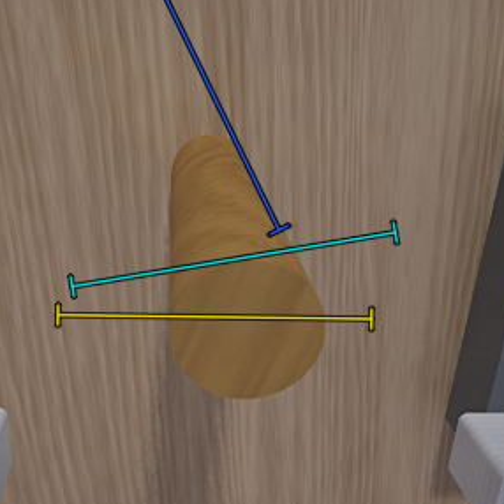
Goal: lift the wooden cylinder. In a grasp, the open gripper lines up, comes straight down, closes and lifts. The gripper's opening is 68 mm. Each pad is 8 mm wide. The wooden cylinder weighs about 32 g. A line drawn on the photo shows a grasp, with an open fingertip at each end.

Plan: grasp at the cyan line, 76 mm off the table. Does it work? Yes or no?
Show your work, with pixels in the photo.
Open fingertips: [72, 286] and [395, 232]
Way in: clear.
The fingers overlap it by 33 mm from their tips.
Width at the pads: 24 mm
Once gripped, the pads press on it head-on.
Weight: about 32 g
Center of mass: [222, 226], 0 mm horizontally from the middle of where it's gripped
The pads can hold that.
Answer: Yes
